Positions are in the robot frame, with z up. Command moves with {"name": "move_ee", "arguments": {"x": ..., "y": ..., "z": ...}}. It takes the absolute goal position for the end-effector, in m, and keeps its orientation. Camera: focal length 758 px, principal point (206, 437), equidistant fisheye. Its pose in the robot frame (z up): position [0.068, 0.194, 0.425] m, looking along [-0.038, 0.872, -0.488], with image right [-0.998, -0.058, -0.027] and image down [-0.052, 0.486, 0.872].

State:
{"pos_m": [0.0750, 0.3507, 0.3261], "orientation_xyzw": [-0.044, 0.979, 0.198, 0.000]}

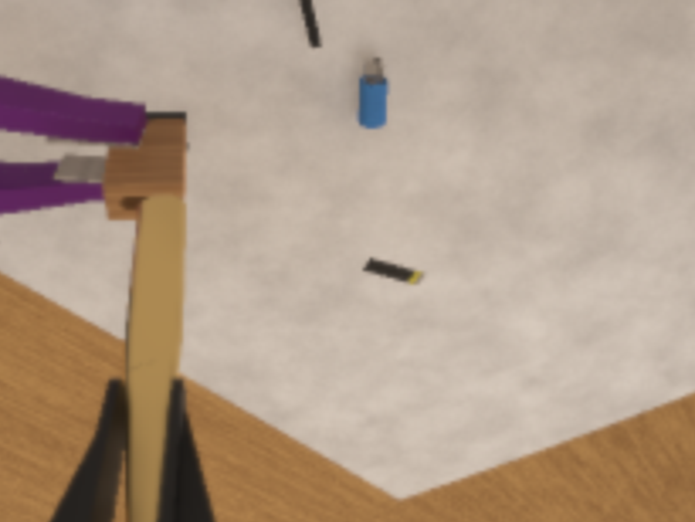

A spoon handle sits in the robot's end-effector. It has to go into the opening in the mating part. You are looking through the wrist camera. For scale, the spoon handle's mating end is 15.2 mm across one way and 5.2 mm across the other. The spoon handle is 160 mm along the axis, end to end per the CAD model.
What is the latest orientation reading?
[-0.044, 0.979, 0.198, 0.000]
